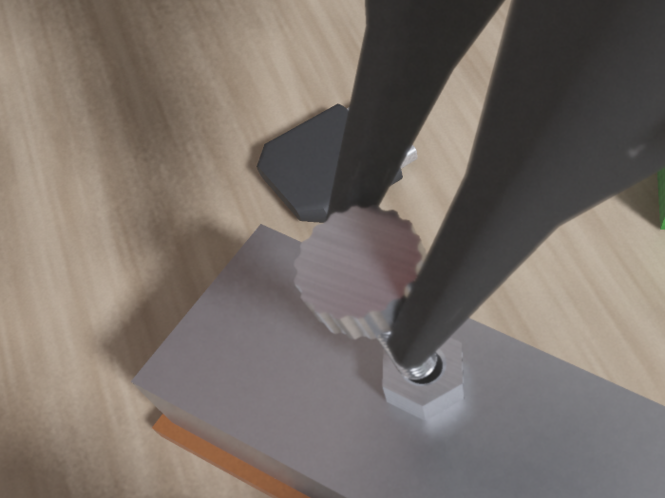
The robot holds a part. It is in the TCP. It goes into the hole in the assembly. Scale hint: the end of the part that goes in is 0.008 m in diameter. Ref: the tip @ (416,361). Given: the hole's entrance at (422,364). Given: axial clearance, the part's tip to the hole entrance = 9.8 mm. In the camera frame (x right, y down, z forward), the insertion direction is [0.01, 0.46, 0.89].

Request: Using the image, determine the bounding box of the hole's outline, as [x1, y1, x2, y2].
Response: [402, 346, 442, 382]
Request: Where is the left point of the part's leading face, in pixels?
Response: (397,365)
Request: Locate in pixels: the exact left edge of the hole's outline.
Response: (402,367)
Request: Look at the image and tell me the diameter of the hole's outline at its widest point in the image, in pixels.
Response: 40
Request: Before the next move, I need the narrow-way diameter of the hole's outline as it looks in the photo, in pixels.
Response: 36
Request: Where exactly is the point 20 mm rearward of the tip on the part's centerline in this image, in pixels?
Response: (387,311)
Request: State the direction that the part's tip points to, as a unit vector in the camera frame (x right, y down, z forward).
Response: [0.16, 0.41, 0.90]
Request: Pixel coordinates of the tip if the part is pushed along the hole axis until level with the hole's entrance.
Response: (420,382)
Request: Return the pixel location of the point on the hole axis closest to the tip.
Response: (418,341)
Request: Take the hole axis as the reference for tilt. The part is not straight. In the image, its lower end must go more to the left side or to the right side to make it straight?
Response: left
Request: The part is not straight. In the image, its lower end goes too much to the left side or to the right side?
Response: right
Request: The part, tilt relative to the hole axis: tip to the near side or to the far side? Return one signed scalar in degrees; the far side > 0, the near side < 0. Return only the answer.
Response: 1.0
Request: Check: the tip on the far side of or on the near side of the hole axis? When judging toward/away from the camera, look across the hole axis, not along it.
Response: near side
